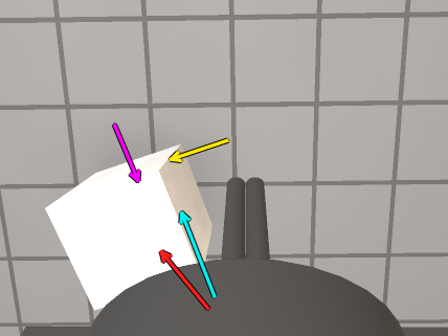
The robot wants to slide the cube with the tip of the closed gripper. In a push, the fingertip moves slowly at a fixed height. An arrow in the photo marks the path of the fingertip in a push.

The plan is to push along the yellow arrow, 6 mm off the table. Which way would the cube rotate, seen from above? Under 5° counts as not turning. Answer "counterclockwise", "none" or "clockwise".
counterclockwise

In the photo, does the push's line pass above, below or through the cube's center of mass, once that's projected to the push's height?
Above it

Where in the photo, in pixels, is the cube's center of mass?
(142, 218)

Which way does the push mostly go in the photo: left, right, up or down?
left

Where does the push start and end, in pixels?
From (227, 140) to (171, 159)
